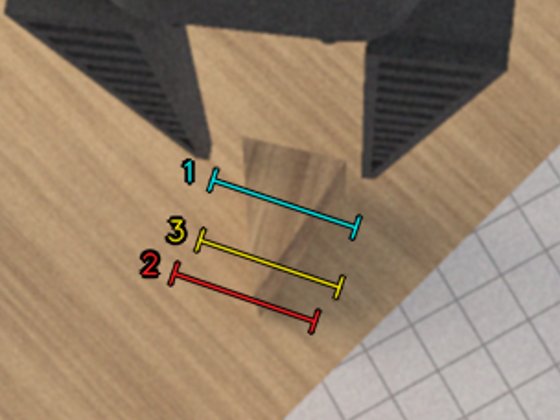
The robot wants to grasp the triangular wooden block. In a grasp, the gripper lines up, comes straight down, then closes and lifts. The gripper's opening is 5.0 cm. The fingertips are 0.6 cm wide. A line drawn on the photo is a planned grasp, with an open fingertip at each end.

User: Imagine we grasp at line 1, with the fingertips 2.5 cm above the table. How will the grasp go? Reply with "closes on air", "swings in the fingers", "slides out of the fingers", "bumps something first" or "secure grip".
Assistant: secure grip
